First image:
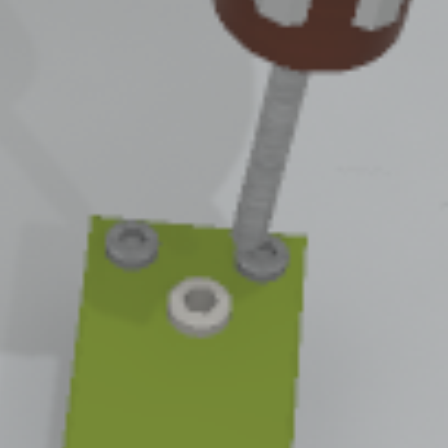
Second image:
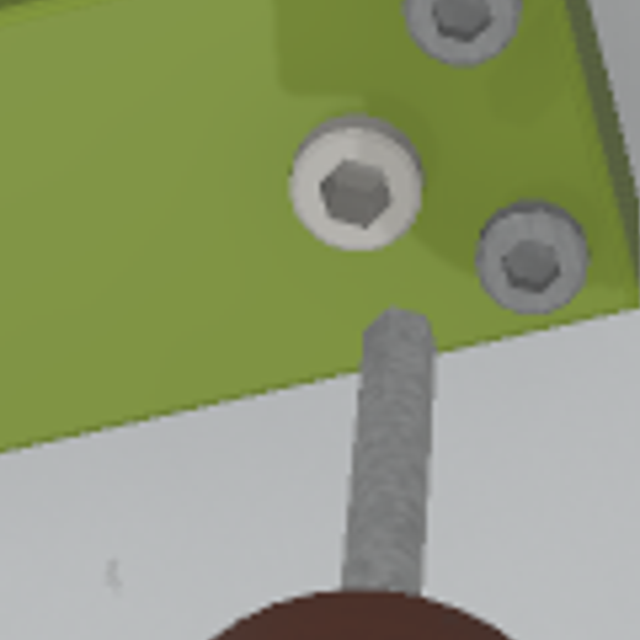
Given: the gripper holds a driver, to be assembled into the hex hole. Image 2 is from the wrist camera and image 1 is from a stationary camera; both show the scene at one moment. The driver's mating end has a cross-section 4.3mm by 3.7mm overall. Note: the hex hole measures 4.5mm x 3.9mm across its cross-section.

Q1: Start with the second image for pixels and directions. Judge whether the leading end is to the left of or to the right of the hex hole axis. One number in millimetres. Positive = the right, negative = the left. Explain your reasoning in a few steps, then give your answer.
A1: Leading end at [400, 335], hex hole at [355, 193]
Gap along the axis ≈ 9.8 mm
Pushed straight in, it lands at [406, 260]
Its miss has a component of 57.2 px to the right
Scale that way ≈ 17.1 px/mm
Offset = 57.2 / 17.1 = 3.3 mm
So: 3.3

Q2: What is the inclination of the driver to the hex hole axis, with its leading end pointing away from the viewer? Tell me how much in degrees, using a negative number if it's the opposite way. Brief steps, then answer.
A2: If it were straight, the driver would be seen about 27° from end-on
It's seen about 31° from end-on
Its back end leans 31 - 27 = 4° away from the viewer, so its leading end points toward the viewer
So: -4

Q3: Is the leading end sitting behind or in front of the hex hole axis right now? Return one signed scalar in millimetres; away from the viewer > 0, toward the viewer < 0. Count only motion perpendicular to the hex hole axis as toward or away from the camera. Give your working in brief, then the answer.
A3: The second image: leading end at [400, 335], hex hole at [355, 193]
The first image: leading end at [247, 239], hex hole at [200, 300]
Let g be the gap along the axis, d the offset away from the second image's camera, and s the offset to the right in the second image
s ≈ 3.3 mm
In the second image it looks 7.5 mm out along the axis: 0.42 g + 0.91 d - 0.02 s = 7.5
In the first image it looks 7.6 mm out along the axis: 0.64 g - 0.26 d + 0.73 s = 7.6
Solving: g = 9.7 mm, d = 3.8 mm
So: 3.8
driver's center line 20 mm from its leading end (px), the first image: [276, 126]
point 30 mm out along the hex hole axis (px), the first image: [219, 128]
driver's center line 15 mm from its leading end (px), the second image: [389, 480]
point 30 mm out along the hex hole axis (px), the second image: [328, 437]
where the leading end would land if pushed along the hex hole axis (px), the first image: [240, 292]

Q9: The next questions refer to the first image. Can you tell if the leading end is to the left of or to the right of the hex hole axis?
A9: right
